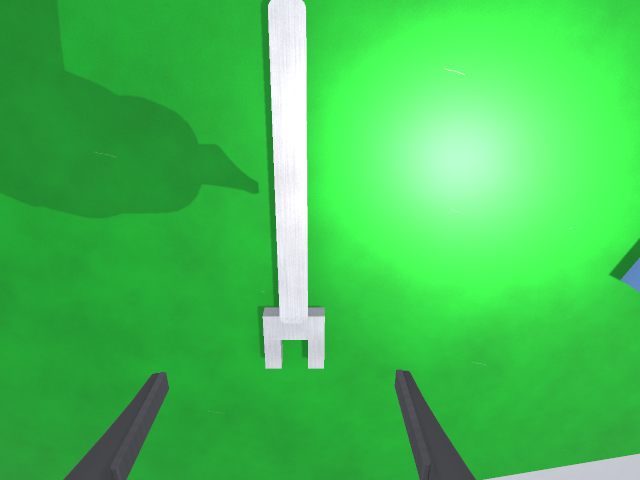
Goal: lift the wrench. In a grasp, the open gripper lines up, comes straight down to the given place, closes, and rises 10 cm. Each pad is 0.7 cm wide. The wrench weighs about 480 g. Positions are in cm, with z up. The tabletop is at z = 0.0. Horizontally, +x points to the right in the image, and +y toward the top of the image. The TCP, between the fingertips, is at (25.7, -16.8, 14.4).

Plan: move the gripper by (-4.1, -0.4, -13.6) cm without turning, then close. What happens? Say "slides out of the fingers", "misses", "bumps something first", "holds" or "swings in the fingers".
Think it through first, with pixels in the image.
Open fingertips: (178, 235) and (289, 234)
Their height above the table: 0.8 cm
Way in: a finger hits the wrench at (289, 241).
Answer: bumps something first
